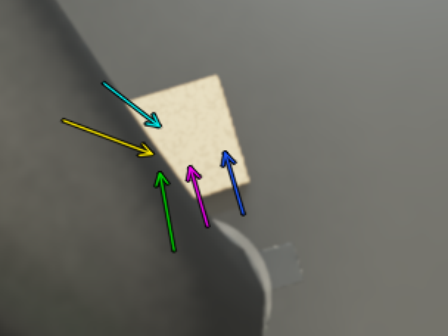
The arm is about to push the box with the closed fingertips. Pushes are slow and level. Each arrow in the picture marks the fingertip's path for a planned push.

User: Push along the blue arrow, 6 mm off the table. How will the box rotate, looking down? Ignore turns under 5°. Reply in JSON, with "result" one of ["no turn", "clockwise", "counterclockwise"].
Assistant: {"result": "counterclockwise"}

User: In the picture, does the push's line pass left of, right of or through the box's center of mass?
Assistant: Right of it

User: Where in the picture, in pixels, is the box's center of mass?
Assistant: (182, 144)

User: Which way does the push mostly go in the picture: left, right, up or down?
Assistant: up

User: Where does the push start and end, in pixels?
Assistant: From (243, 213) to (225, 152)
